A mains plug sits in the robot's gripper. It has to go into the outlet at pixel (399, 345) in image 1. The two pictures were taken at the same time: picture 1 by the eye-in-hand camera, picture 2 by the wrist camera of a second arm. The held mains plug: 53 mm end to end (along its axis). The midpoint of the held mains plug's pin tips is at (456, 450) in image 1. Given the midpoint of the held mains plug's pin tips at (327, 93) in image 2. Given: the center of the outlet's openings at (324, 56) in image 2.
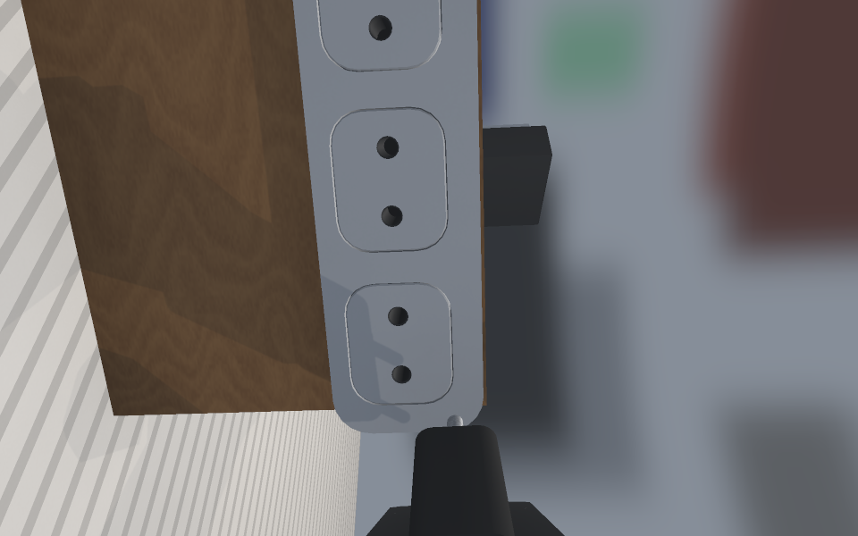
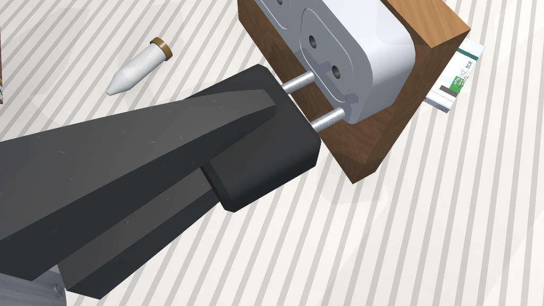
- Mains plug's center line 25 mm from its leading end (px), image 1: (460, 517)
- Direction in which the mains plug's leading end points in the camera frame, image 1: [0.02, -0.29, 0.96]
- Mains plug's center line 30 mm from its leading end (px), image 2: (256, 130)
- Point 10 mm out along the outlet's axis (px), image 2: (304, 65)
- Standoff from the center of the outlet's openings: 17.2 mm
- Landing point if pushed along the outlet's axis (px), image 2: (365, 74)
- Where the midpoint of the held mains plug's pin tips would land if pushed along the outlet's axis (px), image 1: (454, 417)

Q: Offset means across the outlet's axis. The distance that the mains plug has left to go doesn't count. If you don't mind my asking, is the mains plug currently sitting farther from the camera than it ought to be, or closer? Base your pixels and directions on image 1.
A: farther

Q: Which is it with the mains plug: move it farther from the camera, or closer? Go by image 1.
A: Move it closer to the camera, 23.3 mm.

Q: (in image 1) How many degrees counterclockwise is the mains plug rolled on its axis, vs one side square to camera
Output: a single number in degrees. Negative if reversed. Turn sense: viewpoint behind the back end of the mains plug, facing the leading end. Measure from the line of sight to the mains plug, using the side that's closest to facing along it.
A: 0.0

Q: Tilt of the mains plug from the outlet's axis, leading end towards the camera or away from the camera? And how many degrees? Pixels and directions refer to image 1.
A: Towards, 2.2°

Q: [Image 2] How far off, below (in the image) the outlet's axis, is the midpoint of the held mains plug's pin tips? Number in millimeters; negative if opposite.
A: +13.6

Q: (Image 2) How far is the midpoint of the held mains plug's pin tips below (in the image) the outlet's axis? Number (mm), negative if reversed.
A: +13.6
